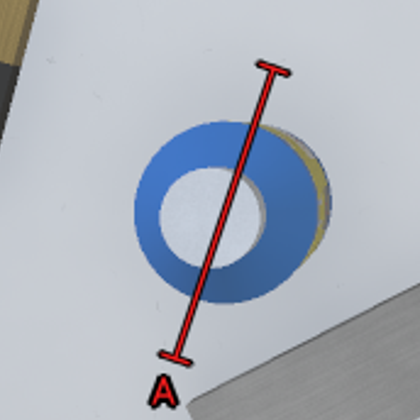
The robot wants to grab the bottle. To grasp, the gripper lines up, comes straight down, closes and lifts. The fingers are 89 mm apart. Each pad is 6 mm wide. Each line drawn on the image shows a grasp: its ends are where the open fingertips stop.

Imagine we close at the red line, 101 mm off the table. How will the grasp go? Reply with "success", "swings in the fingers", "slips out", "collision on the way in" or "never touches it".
success
